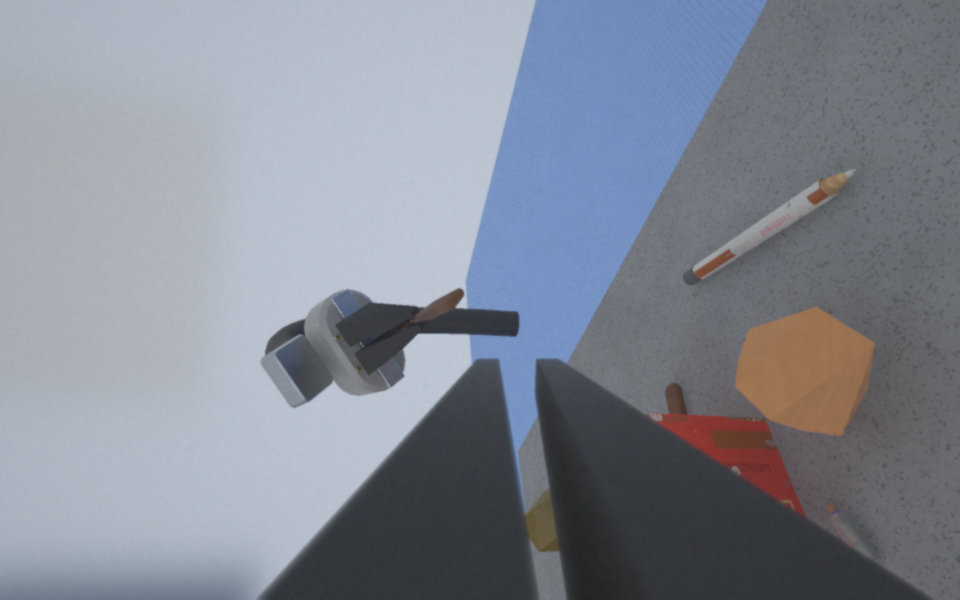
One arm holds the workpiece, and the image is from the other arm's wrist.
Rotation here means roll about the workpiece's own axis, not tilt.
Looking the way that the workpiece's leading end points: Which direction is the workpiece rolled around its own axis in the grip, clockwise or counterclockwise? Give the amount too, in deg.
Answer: 16 degrees clockwise

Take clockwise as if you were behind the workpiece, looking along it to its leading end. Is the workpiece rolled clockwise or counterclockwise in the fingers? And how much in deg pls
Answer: 16 degrees clockwise

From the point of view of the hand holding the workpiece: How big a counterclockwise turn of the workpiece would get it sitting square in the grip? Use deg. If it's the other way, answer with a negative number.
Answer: 16
